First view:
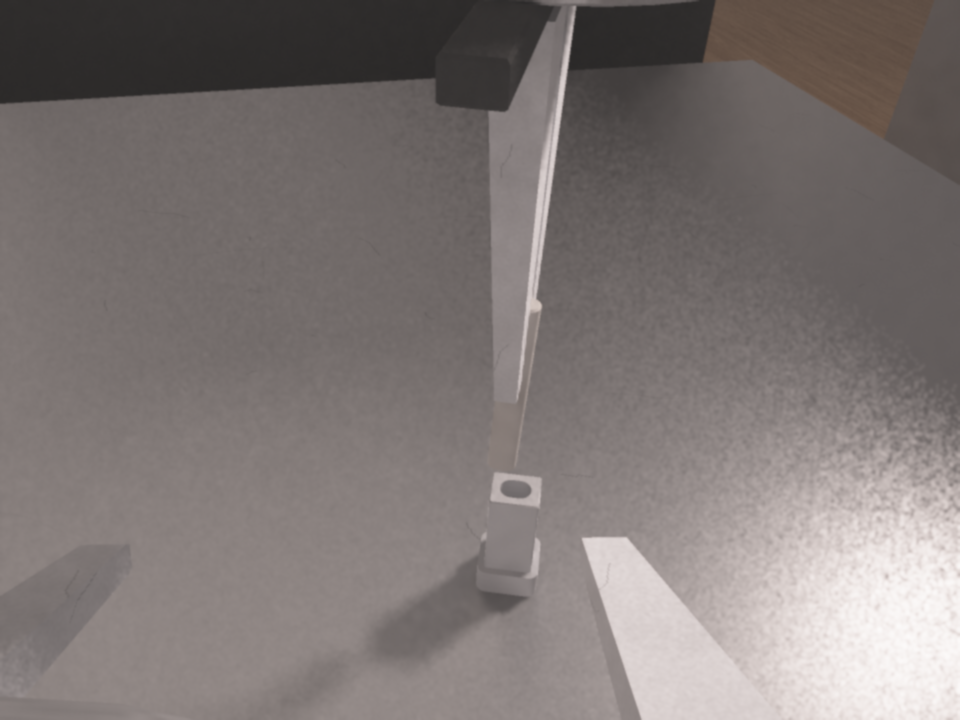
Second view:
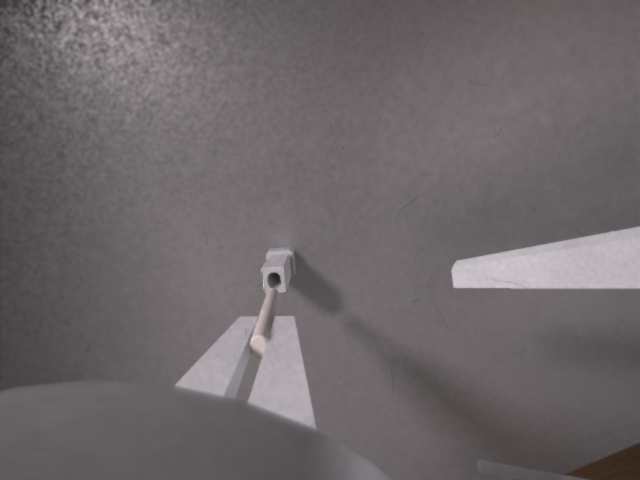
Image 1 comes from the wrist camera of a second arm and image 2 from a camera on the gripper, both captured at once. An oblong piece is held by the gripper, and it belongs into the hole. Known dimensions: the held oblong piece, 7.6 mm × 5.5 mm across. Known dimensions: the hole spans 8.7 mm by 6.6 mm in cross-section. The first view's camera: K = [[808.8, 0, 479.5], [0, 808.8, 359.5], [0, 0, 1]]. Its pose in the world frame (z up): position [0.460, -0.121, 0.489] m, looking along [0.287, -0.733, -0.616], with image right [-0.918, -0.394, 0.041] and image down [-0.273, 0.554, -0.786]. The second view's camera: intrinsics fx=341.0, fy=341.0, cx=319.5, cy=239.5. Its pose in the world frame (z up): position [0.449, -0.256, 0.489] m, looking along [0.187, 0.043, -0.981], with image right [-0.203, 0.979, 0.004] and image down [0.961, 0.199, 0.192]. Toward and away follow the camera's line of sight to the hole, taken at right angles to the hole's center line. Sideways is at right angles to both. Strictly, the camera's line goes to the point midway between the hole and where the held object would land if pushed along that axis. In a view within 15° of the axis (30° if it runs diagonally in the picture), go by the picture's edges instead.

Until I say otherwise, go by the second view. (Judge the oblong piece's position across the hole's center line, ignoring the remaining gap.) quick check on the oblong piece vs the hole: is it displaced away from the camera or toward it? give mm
away from the camera, 3.9 mm
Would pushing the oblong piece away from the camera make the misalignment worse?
Yes
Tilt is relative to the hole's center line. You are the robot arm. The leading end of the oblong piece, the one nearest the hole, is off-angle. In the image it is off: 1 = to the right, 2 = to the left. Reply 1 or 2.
2
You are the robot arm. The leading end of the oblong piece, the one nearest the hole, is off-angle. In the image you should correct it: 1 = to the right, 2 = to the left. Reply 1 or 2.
1
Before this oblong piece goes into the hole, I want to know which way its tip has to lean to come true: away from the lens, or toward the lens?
Toward the lens
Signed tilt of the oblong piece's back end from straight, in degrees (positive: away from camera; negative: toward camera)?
-4°
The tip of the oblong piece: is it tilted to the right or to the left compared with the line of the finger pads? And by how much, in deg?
left, 3°
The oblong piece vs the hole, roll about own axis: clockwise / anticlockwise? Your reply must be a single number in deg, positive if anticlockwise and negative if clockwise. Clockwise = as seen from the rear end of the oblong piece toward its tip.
-4
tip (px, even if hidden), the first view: (501, 463)
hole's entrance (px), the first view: (515, 489)
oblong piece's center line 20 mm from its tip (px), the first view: (509, 410)
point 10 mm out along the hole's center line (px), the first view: (518, 463)
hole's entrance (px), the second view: (274, 280)
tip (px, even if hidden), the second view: (273, 295)
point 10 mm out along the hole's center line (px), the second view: (271, 287)
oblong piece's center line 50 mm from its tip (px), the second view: (260, 341)
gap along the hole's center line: 9.2 mm
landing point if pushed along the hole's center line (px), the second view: (275, 289)
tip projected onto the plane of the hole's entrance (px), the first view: (499, 487)
